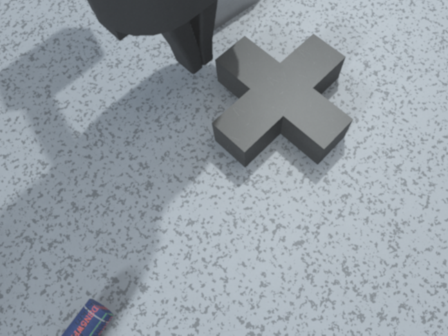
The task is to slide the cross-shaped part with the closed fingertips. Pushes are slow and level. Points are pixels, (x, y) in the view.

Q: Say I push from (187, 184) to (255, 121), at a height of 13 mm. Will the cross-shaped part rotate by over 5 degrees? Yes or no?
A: No
